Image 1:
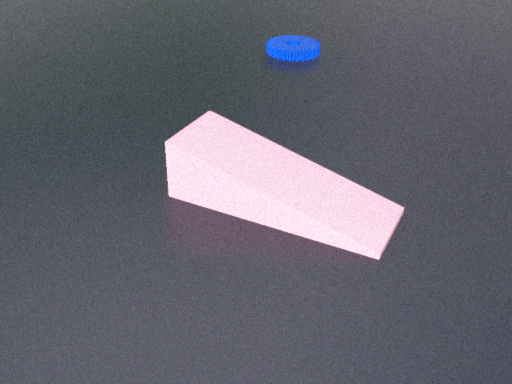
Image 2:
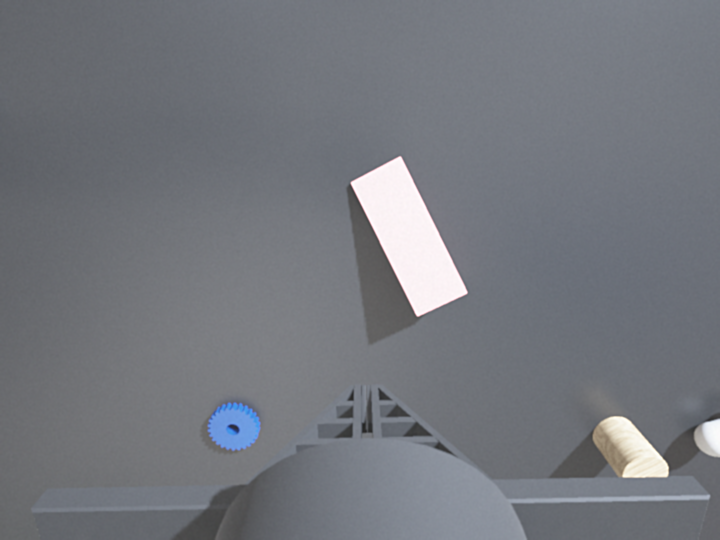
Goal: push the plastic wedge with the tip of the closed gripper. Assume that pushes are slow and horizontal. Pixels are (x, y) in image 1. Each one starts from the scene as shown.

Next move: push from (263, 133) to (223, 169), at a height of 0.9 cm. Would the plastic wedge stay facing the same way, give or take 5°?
No

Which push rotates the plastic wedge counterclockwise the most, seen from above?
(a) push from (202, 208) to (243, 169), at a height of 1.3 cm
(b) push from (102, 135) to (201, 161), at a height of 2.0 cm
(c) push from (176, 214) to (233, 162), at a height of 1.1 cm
(b)

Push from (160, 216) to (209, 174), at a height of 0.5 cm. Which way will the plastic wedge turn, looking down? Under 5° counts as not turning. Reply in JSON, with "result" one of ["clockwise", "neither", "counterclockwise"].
{"result": "clockwise"}

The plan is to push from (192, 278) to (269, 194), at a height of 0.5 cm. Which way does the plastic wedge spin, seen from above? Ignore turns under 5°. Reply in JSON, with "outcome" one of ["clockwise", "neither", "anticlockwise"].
{"outcome": "anticlockwise"}

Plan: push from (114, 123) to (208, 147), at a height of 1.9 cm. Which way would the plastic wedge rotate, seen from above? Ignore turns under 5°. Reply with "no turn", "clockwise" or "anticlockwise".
no turn

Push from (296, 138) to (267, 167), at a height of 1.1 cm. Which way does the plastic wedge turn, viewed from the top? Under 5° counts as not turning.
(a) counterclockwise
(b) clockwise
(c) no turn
c
